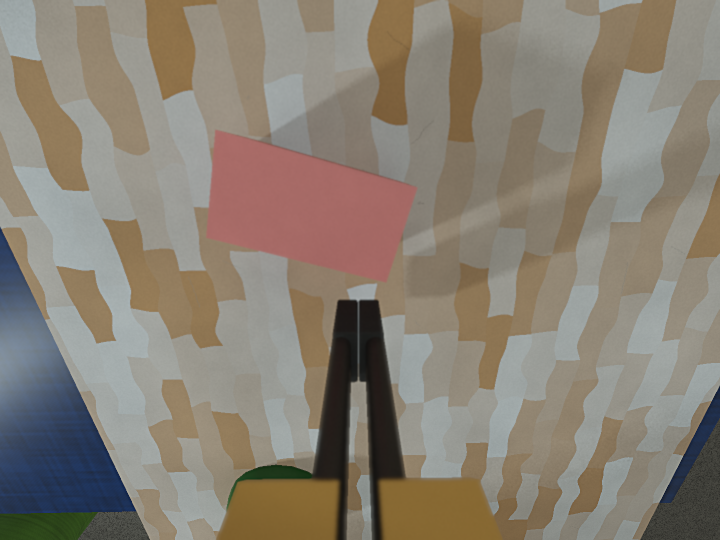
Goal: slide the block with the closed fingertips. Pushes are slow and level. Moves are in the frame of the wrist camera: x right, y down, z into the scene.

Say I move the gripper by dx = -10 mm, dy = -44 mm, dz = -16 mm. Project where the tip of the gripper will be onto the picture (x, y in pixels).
[327, 198]

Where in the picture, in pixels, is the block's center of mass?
[316, 205]

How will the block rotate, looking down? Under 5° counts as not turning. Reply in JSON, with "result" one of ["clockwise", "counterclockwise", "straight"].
{"result": "counterclockwise"}

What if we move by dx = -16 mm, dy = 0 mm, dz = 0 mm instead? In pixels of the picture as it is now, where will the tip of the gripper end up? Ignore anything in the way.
[317, 321]

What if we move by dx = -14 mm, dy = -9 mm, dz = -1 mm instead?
[321, 298]
